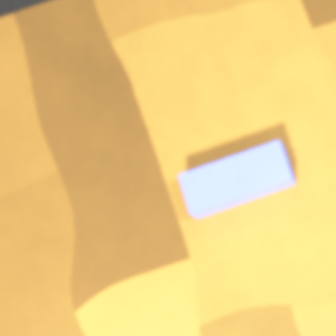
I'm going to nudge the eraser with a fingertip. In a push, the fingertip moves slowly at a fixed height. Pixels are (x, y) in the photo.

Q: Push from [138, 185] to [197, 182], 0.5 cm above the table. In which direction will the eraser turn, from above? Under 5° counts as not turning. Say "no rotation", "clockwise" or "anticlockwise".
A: no rotation
